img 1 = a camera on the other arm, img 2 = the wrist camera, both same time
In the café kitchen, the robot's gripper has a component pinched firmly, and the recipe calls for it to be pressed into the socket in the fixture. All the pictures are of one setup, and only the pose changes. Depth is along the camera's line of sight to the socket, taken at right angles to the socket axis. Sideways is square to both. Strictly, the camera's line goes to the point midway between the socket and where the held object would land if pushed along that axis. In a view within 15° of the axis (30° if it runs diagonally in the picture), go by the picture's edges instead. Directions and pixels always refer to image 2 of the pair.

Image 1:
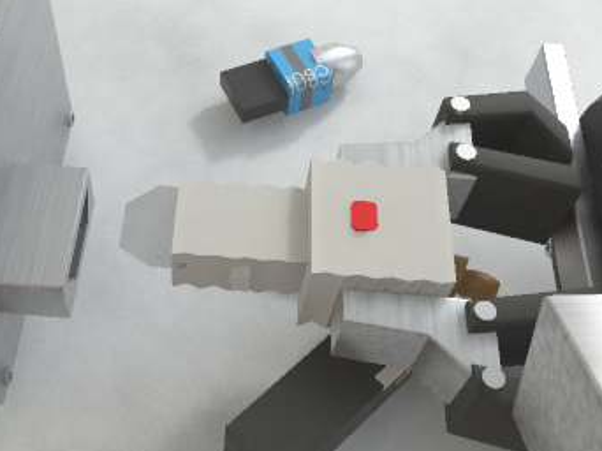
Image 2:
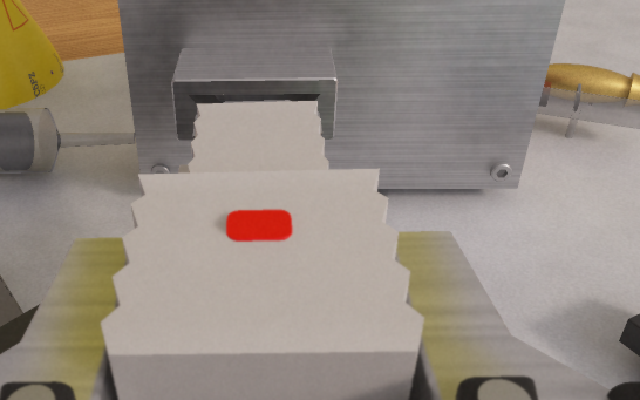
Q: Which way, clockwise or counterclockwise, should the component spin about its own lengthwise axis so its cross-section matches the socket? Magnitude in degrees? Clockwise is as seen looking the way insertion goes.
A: Clockwise, 1 degree

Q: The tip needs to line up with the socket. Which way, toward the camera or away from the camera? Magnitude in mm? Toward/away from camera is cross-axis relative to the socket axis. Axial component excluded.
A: Away, 6.2 mm
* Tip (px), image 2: [257, 107]
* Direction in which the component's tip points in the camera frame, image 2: [0.02, -0.59, 0.81]
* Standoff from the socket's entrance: 10.9 mm

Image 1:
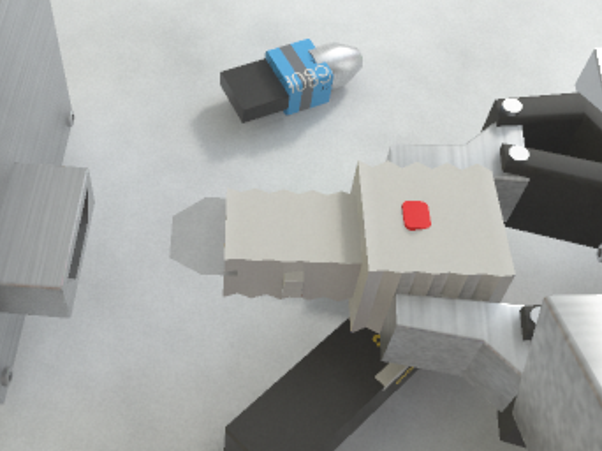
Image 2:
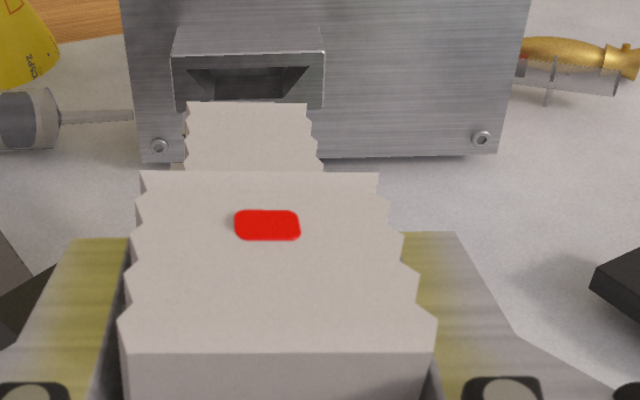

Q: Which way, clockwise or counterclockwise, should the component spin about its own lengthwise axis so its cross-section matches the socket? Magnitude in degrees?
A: Counterclockwise, 4 degrees

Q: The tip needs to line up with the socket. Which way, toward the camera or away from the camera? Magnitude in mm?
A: Away, 5.4 mm
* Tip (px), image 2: [241, 107]
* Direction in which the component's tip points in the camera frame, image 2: [-0.04, -0.59, 0.81]
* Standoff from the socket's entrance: 22.5 mm

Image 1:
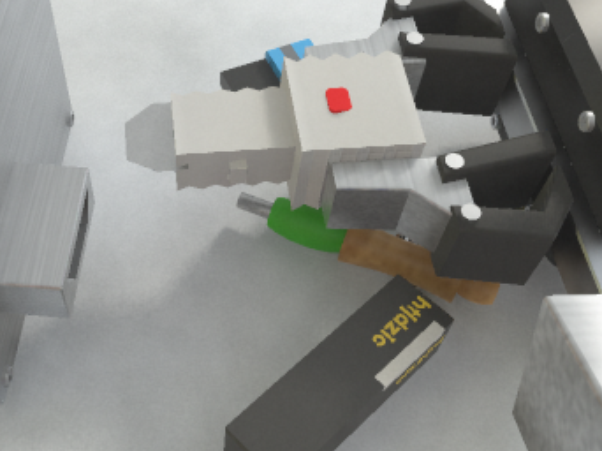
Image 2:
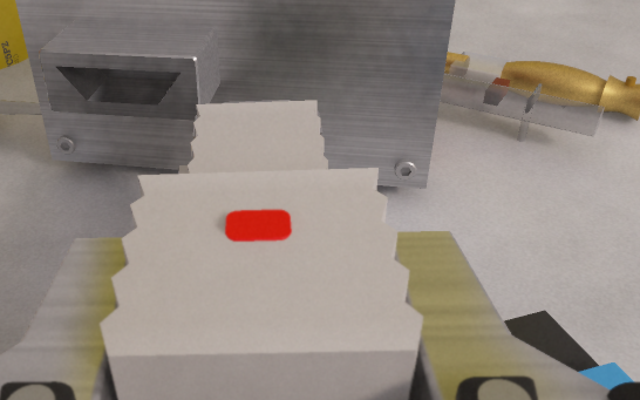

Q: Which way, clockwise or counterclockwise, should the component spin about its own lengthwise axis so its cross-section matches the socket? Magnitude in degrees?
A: Clockwise, 1 degree

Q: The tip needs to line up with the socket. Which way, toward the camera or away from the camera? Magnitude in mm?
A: Away, 16.9 mm
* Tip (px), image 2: [257, 107]
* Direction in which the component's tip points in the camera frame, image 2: [0.02, -0.59, 0.81]
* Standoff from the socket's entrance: 6.7 mm

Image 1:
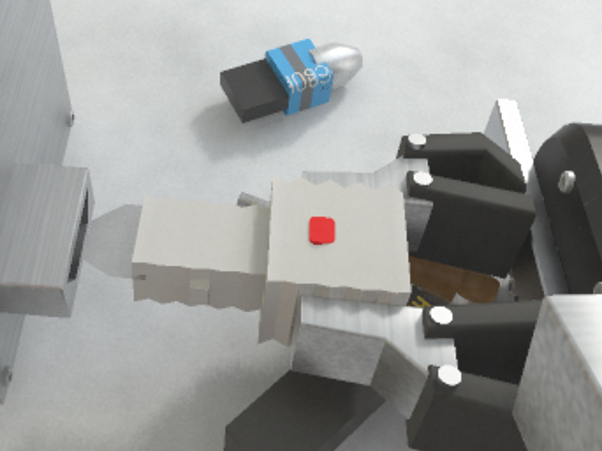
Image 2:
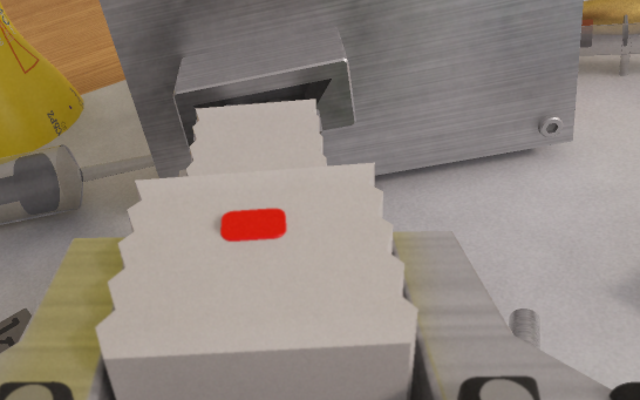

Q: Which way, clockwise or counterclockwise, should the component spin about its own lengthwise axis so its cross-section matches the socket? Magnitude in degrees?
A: Counterclockwise, 7 degrees

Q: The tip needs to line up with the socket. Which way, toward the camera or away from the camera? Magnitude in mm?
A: Away, 1.3 mm
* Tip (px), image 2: [258, 109]
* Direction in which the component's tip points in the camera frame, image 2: [0.02, -0.58, 0.81]
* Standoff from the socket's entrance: 2.3 mm

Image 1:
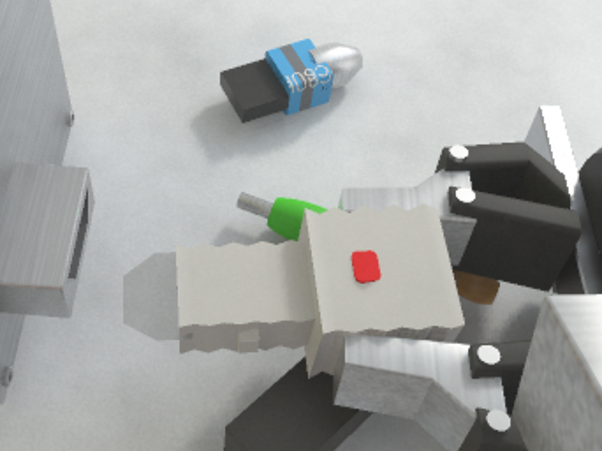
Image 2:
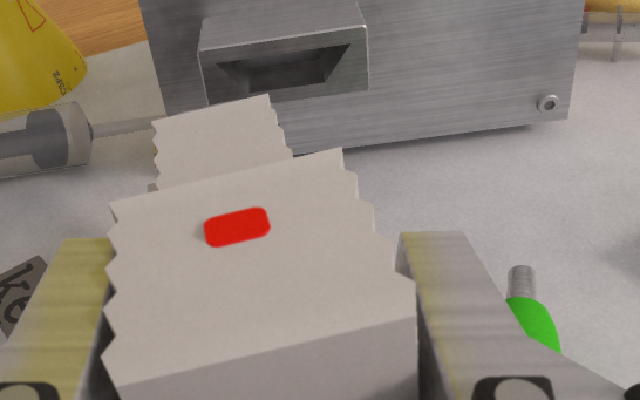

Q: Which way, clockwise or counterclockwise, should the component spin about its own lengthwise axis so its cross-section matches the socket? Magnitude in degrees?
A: Clockwise, 2 degrees

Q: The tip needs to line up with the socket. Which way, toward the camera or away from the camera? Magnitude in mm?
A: Toward, 2.8 mm
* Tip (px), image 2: [211, 111]
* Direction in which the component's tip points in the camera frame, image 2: [-0.13, -0.57, 0.81]
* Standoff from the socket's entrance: 12.9 mm
